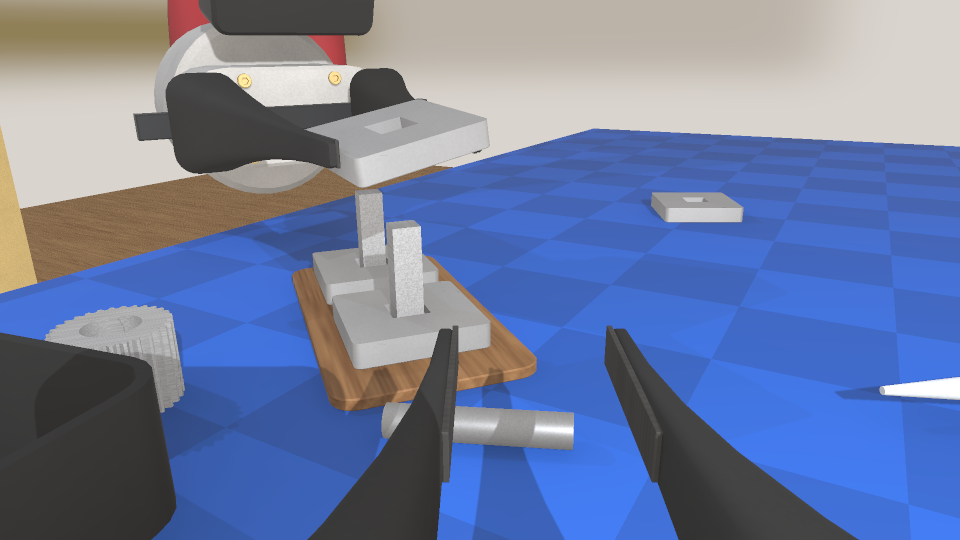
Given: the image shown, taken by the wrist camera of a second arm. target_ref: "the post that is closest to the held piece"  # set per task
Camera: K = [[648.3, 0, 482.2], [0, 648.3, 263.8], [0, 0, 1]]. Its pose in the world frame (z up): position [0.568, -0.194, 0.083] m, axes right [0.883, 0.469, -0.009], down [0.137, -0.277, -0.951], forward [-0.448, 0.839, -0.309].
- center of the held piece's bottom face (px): (395, 151)
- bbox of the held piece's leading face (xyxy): [305, 122, 492, 189]
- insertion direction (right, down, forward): [0.01, 0.95, 0.31]
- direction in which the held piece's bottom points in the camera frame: [0.12, 0.88, 0.47]
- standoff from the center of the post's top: 20.3 mm
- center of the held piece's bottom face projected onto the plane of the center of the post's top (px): (399, 222)
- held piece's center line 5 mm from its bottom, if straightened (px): (395, 133)
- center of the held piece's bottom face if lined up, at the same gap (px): (399, 152)
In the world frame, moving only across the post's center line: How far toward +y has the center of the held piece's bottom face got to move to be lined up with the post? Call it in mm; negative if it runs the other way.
-1.3
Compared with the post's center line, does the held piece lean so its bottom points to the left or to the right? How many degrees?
right, 7 deg
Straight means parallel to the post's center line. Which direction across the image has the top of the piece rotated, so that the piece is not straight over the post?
Left
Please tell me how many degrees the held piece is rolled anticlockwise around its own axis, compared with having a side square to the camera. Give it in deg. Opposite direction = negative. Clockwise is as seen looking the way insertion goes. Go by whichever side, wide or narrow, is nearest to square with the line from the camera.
24
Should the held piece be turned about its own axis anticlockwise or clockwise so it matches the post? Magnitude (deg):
clockwise, 12 deg
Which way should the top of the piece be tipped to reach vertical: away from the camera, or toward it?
away
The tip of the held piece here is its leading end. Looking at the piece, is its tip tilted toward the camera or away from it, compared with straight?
away
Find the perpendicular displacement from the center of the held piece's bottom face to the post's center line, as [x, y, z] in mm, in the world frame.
[2.1, -1.3, 0.0]
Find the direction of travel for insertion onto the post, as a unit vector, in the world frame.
[0.00, 0.00, -1.00]
